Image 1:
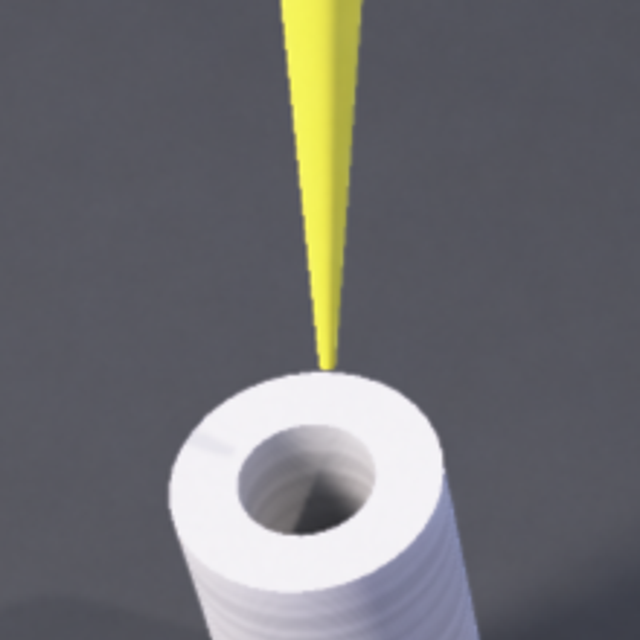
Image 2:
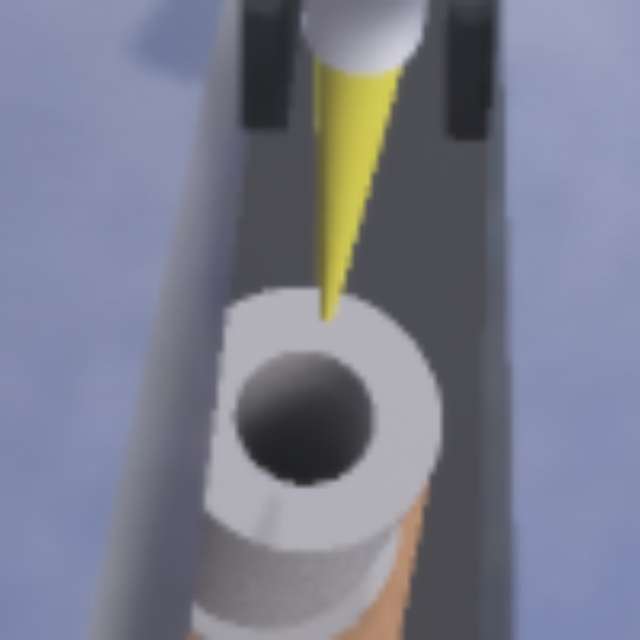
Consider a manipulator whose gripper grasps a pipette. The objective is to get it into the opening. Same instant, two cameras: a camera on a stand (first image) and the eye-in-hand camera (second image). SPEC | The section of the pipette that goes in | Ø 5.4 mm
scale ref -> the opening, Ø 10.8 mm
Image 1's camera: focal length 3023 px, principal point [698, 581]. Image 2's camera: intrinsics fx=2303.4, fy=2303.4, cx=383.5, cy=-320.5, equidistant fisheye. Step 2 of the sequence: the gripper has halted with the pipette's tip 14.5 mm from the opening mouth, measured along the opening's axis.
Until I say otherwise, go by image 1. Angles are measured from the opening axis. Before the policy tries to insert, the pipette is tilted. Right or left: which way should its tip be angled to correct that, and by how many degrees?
Right, 8 degrees

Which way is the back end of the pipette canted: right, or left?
It's canted right.

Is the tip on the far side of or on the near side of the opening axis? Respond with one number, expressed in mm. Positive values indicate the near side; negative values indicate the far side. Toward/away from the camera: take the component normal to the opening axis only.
2

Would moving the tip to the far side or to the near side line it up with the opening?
Far side
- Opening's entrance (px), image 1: [306, 479]
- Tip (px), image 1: [327, 364]
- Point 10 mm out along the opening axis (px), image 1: [284, 397]
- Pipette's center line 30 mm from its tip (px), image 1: [322, 58]
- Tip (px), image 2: [326, 314]
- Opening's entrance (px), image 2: [305, 417]
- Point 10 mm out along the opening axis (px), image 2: [317, 384]
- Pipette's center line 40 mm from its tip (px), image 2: [362, 22]
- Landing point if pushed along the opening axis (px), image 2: [307, 367]
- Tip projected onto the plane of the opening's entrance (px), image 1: [357, 485]

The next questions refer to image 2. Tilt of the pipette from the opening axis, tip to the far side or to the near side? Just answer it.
Near side

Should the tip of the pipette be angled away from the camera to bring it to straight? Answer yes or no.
yes
